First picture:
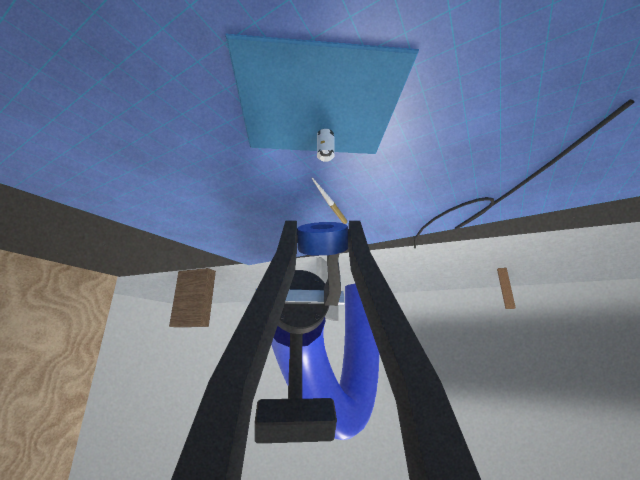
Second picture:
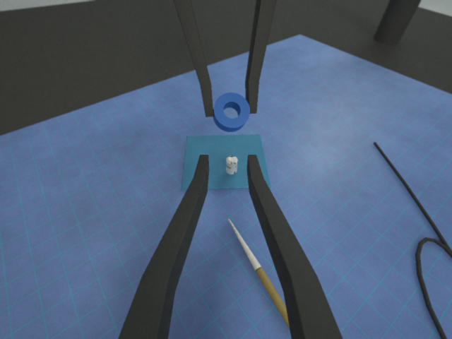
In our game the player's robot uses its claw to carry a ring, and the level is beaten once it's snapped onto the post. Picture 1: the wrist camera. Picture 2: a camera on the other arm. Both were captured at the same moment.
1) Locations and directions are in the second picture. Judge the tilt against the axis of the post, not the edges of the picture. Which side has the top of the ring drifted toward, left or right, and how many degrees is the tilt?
Right, 8°

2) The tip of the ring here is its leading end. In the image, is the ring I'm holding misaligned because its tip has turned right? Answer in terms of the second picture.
No

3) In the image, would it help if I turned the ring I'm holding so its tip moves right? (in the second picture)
Yes

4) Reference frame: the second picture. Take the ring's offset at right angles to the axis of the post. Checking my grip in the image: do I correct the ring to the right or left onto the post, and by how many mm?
Right, 2.8 mm

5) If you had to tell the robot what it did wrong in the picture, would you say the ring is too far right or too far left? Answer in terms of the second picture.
I'd say it's too far left.

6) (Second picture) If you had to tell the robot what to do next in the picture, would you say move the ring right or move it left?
I'd say move it right.

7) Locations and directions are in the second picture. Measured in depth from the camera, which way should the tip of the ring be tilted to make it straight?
Toward the camera

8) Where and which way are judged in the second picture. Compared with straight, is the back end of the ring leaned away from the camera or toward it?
Toward the camera

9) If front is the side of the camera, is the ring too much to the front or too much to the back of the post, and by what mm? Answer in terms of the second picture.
Too much to the back, 3.5 mm.

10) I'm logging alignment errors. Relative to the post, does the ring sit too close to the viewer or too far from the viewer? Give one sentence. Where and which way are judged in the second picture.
It sits too far from the viewer.
